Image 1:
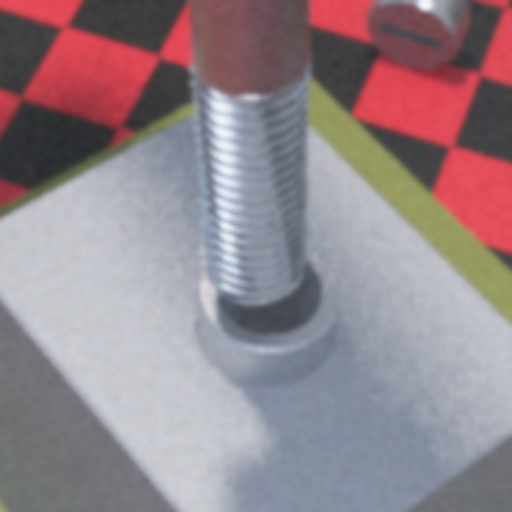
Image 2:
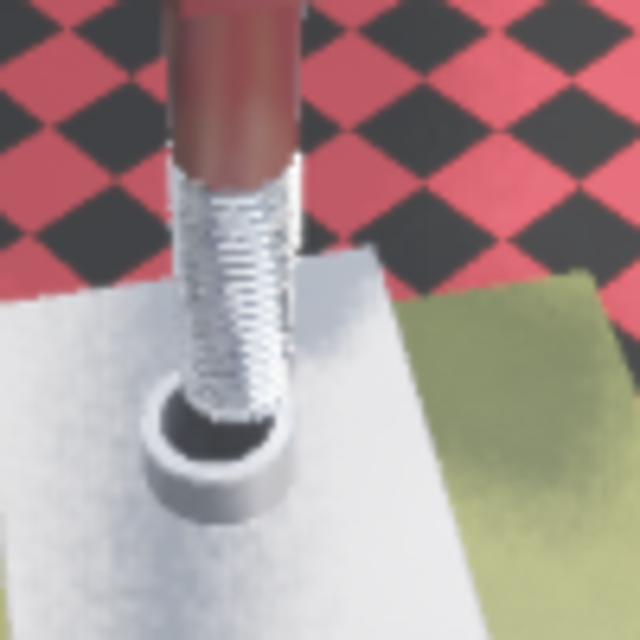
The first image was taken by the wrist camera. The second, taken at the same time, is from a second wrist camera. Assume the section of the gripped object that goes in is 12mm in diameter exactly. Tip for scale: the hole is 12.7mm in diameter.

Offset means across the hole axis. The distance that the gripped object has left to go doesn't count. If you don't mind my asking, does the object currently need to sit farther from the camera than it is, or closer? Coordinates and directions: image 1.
farther
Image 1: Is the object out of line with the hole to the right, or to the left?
left
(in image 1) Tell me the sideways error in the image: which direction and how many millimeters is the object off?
Left, 2.0 mm
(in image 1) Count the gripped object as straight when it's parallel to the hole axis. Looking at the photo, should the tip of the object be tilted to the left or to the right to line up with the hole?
To the left.
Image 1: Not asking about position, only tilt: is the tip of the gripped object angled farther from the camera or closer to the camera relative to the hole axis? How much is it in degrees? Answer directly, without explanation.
0°
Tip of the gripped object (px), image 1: (254, 265)
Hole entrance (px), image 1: (269, 290)
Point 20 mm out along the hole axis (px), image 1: (279, 184)
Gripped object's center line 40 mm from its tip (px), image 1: (249, 17)
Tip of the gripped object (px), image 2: (235, 379)
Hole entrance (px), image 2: (217, 417)
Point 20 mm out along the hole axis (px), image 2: (204, 293)
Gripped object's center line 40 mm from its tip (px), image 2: (233, 102)
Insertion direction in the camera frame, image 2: [0.03, 0.62, 0.78]
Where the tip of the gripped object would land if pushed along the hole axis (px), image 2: (238, 417)
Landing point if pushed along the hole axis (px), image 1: (252, 297)
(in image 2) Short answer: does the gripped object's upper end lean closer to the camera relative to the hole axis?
Yes
